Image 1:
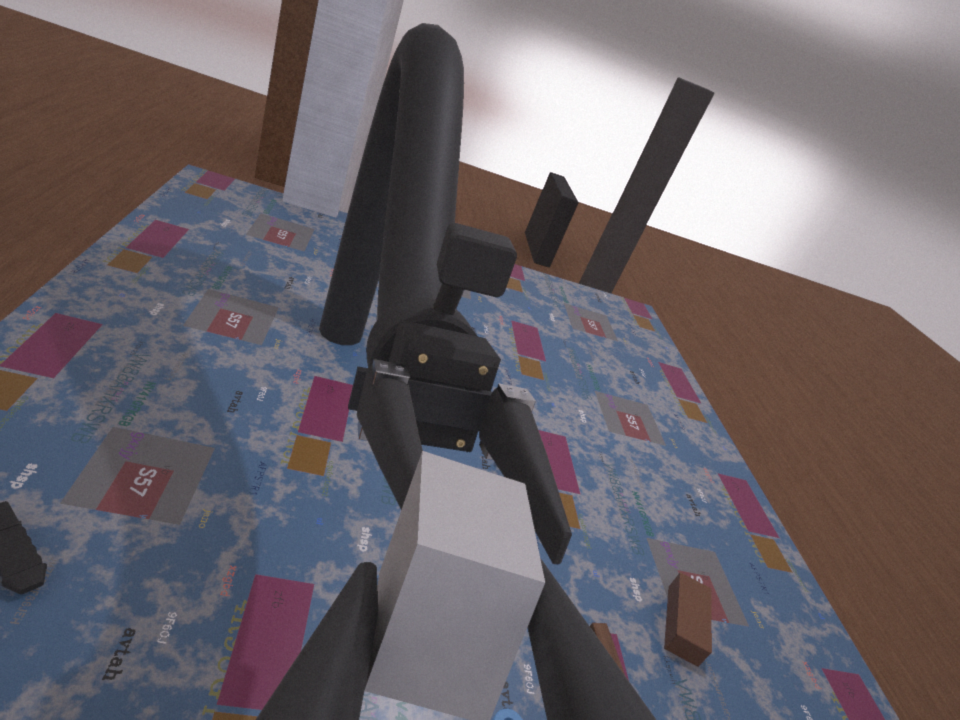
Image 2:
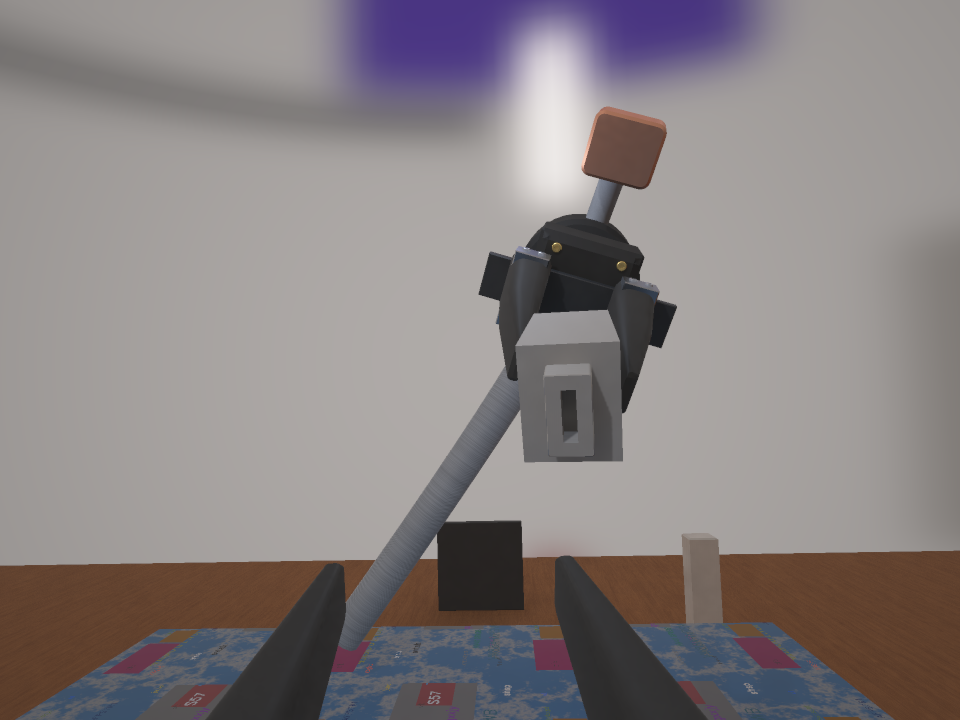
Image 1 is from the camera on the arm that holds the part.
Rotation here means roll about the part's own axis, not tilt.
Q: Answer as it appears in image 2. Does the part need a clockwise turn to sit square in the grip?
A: yes
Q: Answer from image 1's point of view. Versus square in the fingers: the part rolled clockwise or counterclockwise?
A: clockwise
